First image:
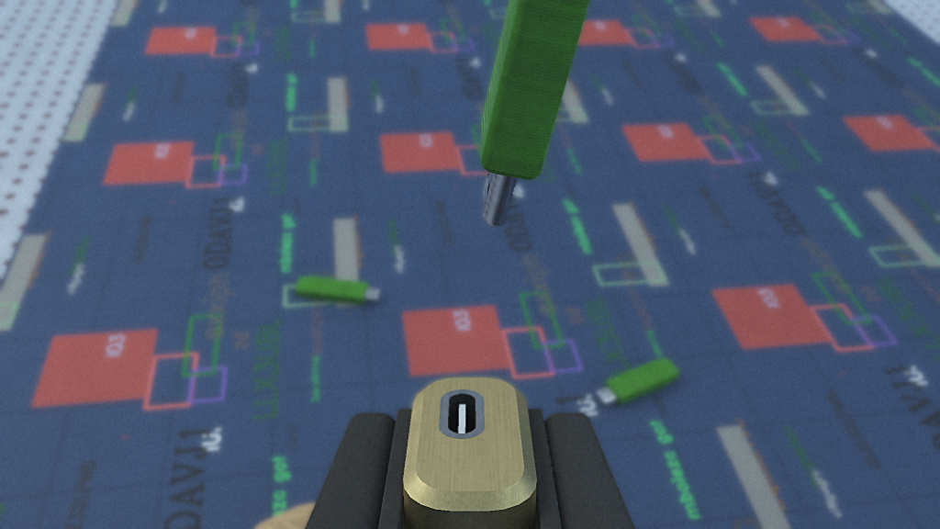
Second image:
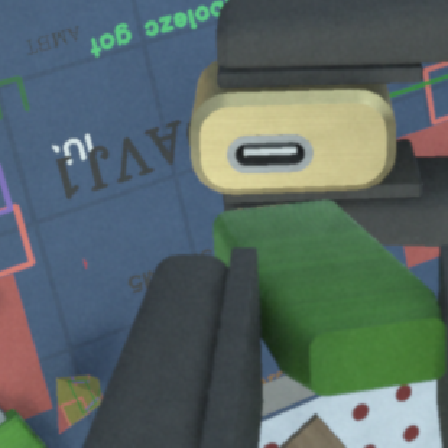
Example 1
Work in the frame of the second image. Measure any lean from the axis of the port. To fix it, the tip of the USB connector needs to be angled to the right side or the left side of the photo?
It needs to be angled to the right side.
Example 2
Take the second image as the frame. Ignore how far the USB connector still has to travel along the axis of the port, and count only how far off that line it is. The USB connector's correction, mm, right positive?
0.7 mm
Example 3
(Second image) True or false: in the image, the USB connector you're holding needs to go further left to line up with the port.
False
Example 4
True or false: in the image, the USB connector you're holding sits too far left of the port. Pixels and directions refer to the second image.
True
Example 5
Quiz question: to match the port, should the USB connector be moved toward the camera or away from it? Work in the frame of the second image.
Away from it
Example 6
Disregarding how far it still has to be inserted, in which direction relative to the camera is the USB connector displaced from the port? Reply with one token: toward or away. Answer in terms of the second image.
toward
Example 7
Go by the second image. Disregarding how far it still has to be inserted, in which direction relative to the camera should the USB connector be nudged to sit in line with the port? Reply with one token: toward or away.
away
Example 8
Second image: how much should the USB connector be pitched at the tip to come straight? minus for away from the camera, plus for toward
+12.6°
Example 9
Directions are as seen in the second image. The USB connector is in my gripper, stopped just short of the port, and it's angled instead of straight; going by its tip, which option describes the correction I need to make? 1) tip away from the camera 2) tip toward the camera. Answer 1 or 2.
2
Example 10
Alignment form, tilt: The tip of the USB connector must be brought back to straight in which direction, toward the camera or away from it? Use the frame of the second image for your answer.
The tip must be brought back 12.6° toward the camera.
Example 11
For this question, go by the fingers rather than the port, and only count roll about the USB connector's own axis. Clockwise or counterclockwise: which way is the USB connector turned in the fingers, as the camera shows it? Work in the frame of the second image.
counterclockwise
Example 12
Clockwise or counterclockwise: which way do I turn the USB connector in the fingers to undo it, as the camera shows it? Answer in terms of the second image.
clockwise
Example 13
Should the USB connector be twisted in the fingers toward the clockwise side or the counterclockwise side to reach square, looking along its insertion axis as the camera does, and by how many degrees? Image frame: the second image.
the clockwise side, 2.0 degrees
